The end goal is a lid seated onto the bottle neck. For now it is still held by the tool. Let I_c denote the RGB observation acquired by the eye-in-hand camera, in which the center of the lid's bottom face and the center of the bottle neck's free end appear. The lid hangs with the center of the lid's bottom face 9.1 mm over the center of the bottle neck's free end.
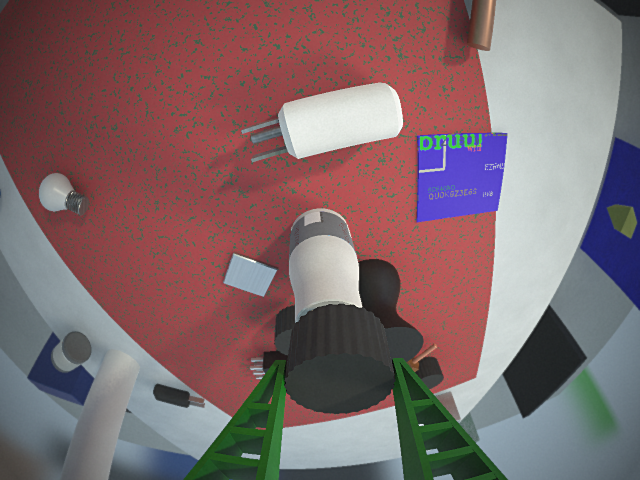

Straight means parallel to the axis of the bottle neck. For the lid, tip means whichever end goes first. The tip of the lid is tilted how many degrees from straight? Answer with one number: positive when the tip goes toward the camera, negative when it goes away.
-7°
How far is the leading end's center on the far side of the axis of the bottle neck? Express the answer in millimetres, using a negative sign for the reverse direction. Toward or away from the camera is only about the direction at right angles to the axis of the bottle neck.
-2.0
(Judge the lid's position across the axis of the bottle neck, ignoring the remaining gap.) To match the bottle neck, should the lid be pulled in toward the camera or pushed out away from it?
Pushed out
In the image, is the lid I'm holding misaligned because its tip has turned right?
Yes
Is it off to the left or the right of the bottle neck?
right
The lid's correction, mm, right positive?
-2.2 mm
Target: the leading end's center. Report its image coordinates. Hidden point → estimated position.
[338, 339]
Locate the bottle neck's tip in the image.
[330, 324]
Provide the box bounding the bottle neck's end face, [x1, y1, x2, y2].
[296, 300, 363, 344]
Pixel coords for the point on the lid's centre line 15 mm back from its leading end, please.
[339, 373]
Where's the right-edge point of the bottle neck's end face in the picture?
[363, 320]
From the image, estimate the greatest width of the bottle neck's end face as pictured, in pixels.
68
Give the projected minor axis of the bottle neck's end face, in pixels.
43
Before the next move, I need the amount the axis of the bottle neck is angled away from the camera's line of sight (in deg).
50
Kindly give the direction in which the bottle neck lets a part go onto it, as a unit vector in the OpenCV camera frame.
[-0.07, -0.55, 0.83]
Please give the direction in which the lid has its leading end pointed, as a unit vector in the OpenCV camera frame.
[0.02, -0.45, 0.89]
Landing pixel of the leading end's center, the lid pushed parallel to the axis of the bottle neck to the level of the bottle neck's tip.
[335, 320]
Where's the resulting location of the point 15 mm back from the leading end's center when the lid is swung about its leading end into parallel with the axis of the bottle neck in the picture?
[343, 376]
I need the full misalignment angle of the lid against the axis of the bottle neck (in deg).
8
